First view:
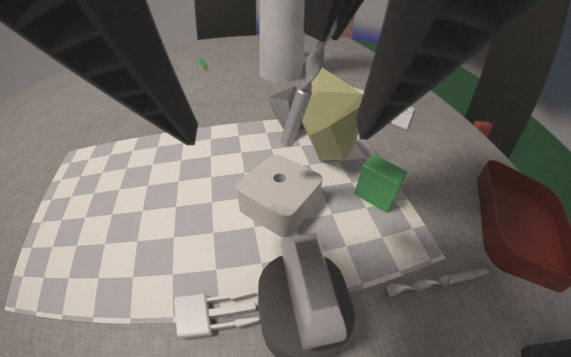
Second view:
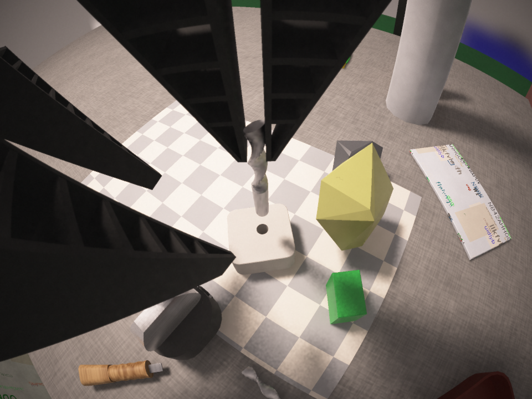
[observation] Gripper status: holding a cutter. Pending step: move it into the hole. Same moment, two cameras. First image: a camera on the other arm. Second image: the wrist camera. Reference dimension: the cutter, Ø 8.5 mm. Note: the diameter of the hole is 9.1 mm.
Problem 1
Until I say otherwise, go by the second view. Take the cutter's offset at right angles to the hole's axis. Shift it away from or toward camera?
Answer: Away
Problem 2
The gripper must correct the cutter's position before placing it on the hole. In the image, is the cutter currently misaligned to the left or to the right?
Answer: To the right
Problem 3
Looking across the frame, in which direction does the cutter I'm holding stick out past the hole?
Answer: To the right.
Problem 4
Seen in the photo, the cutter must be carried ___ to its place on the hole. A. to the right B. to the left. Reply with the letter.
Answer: B
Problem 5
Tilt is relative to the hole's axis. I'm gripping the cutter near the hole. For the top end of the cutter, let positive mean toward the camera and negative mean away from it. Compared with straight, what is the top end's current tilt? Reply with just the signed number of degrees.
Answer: 14
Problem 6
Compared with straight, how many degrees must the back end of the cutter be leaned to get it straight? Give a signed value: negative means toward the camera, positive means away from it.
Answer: +14°
